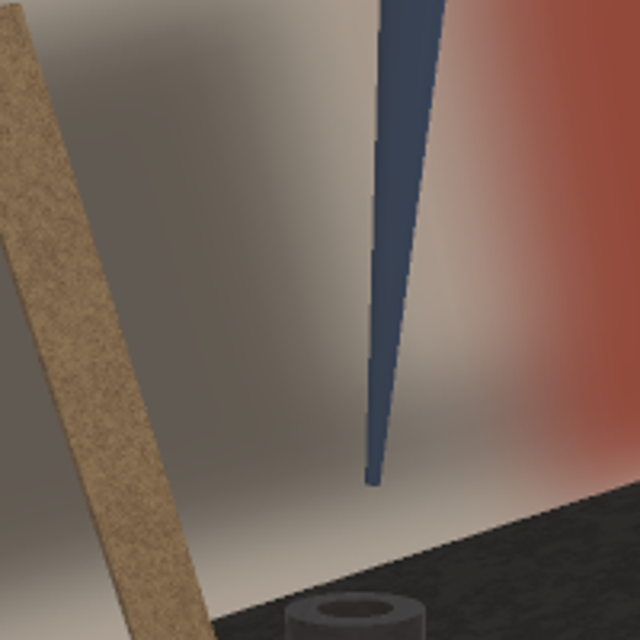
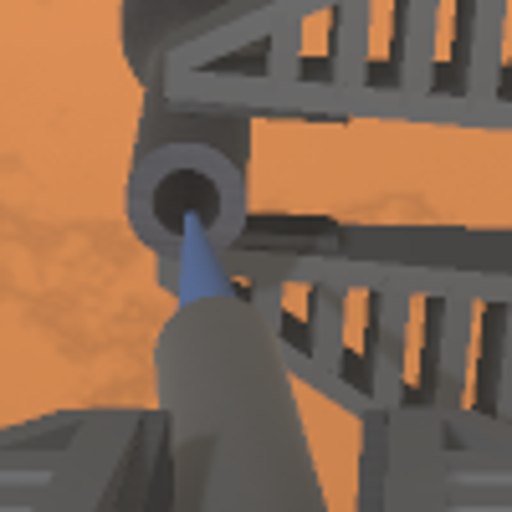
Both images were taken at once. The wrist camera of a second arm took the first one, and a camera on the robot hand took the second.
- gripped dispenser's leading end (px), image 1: (372, 484)
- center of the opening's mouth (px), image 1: (355, 608)
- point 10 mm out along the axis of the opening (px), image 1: (352, 485)
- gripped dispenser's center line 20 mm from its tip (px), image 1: (394, 215)
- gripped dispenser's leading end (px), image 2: (191, 218)
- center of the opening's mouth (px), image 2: (186, 202)
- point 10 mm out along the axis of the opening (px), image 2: (183, 235)
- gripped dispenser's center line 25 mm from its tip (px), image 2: (203, 281)
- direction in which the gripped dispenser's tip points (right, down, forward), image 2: [-0.13, -0.33, 0.93]
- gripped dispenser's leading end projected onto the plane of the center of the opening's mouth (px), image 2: (195, 186)
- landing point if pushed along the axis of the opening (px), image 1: (375, 610)
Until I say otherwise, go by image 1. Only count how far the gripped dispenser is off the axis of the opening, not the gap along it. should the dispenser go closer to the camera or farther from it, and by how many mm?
farther from the camera, 0.8 mm
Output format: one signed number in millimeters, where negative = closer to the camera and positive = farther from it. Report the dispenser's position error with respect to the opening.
-0.8
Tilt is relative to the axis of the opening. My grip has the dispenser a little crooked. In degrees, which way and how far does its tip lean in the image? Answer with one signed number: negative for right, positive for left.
5.8°
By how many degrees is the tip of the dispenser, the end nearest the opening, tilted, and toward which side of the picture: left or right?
5.8° to the left
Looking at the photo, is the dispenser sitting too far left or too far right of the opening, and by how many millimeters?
Too far right, 1.6 mm
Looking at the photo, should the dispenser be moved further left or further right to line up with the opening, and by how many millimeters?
Further left, 1.6 mm
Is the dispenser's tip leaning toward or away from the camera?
It's leaning away from the camera.
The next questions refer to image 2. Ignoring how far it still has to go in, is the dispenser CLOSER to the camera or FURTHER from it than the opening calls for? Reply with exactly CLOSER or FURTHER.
CLOSER
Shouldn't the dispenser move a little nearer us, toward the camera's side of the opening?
No
